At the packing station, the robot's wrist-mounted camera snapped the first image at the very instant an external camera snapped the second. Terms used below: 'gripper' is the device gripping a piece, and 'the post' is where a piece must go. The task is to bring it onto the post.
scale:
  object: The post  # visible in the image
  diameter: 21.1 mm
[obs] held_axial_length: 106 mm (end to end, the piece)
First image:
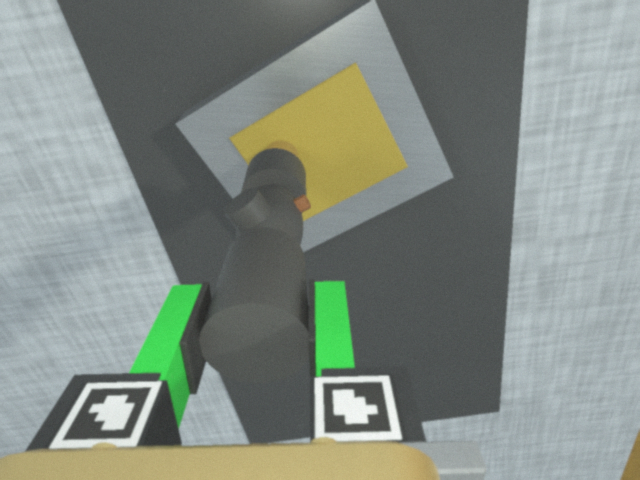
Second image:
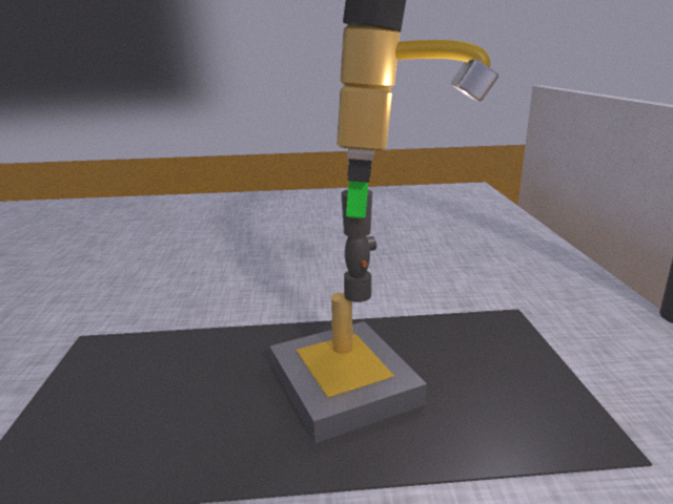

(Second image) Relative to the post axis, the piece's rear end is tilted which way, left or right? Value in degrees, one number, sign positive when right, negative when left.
0.0
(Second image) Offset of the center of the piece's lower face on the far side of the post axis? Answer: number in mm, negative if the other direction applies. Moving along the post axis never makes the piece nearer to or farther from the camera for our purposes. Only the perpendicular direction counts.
-2.3
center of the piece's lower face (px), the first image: (276, 176)
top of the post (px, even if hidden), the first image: (276, 205)
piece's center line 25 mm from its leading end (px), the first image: (273, 201)
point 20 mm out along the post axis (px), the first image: (274, 226)
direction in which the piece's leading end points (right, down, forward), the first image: [-0.03, -0.54, 0.84]
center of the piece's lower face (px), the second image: (357, 296)
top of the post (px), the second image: (341, 297)
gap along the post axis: 2.2 mm
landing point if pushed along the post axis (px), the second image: (357, 298)
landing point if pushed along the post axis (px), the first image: (276, 174)
